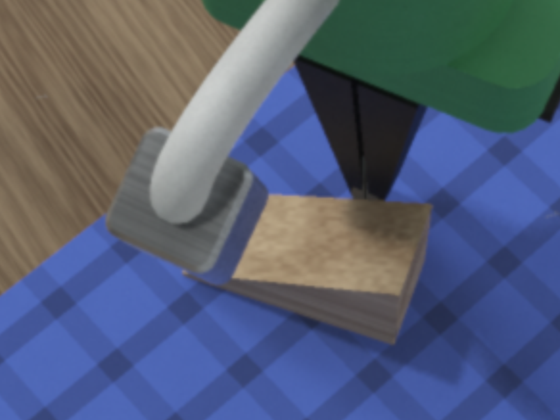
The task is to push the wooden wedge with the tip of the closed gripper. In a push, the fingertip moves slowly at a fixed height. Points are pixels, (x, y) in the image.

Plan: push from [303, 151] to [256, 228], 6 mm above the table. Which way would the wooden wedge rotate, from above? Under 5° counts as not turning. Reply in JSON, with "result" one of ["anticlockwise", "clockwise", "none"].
{"result": "anticlockwise"}
